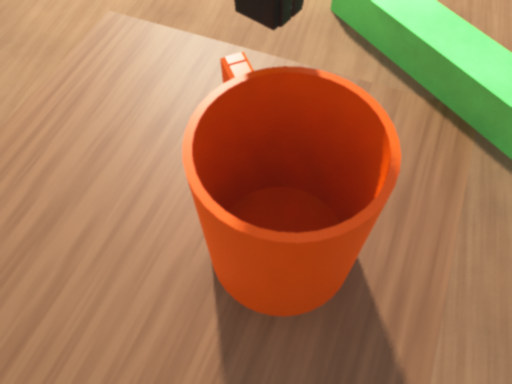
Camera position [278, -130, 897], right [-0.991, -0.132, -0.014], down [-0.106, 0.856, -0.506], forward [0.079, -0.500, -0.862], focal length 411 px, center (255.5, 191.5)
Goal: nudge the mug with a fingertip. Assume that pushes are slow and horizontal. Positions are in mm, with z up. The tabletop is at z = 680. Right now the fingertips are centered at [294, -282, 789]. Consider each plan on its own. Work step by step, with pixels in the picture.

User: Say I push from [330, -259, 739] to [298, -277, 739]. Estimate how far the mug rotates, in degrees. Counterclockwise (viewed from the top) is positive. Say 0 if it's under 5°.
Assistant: Center of mass: [279, 201]
Path: [189, 120] to [259, 99]
Looking along the push, its line passes 50 mm left of the center of mass.
Pushing on the left turns it clockwise.
Answer: -28

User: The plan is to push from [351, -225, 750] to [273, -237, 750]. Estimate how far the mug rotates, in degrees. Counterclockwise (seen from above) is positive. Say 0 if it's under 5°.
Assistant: Center of mass: [279, 201]
Path: [123, 159] to [303, 154]
Looking along the push, its line passes 7 mm left of the center of mass.
Pushing on the left turns it clockwise.
Answer: -27

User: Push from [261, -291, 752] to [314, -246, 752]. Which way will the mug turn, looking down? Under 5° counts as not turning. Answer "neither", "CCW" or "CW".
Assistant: Center of mass: [279, 201]
Path: [336, 67] to [214, 127]
Looking along the push, its line passes 34 mm right of the center of mass.
Pushing on the right turns it counterclockwise.
Answer: CCW
